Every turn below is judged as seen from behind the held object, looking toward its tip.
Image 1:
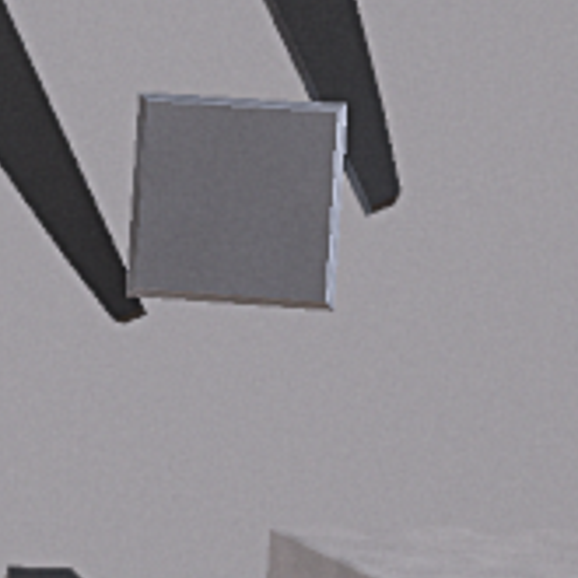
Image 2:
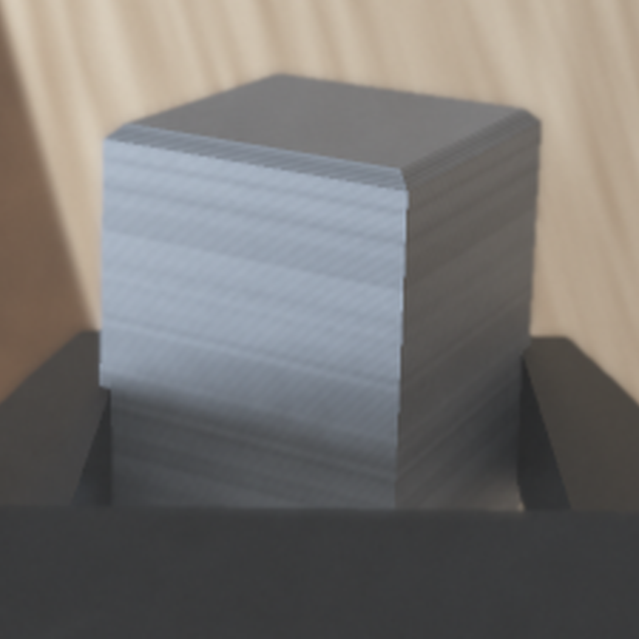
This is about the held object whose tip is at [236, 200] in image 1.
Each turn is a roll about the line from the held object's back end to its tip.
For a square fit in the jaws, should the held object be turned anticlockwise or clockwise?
Clockwise
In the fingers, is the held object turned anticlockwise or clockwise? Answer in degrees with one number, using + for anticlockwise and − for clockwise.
+28
